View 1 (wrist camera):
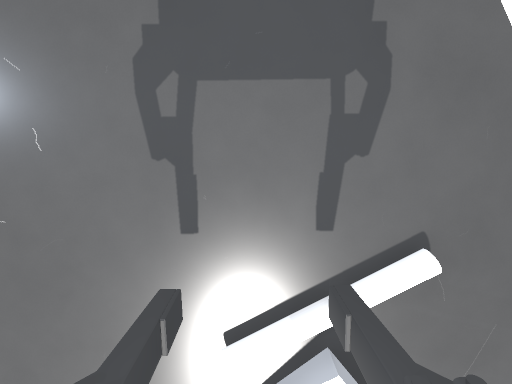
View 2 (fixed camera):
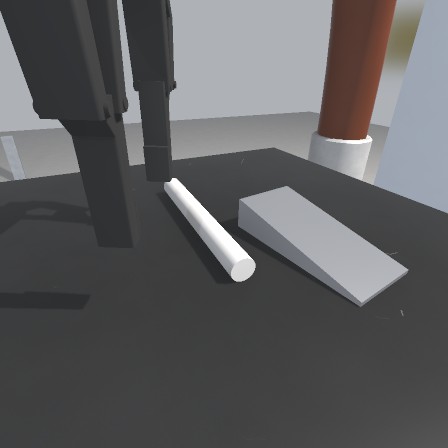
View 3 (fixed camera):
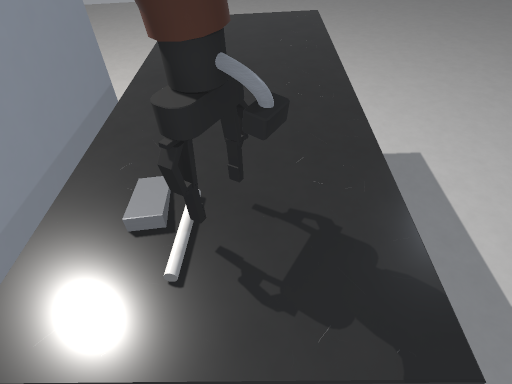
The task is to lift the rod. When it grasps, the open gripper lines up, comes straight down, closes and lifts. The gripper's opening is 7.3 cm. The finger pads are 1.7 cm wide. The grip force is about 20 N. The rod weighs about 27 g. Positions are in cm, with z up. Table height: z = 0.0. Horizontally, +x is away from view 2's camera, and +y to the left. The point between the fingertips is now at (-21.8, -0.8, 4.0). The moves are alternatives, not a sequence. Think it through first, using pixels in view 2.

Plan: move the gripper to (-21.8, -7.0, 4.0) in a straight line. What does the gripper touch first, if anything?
Path of the gripper's tip: (144, 203) to (249, 205)
Height above the table: 4.0 cm to 4.0 cm
Nothing is in the way.
Answer: Nothing

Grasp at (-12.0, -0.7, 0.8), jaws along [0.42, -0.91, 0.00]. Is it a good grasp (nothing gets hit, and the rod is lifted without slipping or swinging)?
Open fingertips: (132, 196) and (208, 185)
Their height above the table: 0.8 cm
Way in: clear.
The fingers overlap it by 0.8 cm from their tips.
Width at the pads: 1.6 cm
Once gripped, the pads press on it about 5° from head-on.
Weight: about 27 g
Center of mass: (198, 217), 6.1 cm horizontally from the middle of where it's gripped
The pads can hold that.
Answer: Yes

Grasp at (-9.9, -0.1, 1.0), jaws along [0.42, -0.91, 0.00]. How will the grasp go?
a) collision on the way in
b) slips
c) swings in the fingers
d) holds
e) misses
Open fingertips: (131, 185) and (203, 175)
Their height above the table: 1.0 cm
Way in: clear.
Between the pads: nothing. They close 0.2 cm to the side of it.
Answer: e
